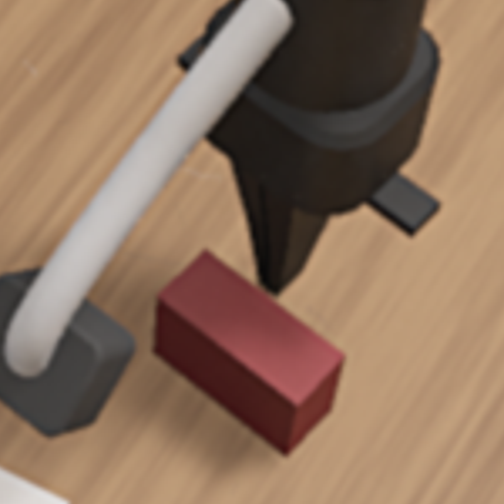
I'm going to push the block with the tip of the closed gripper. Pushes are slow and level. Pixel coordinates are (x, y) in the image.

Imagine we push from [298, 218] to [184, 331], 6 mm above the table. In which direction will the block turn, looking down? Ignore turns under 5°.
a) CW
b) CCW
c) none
b
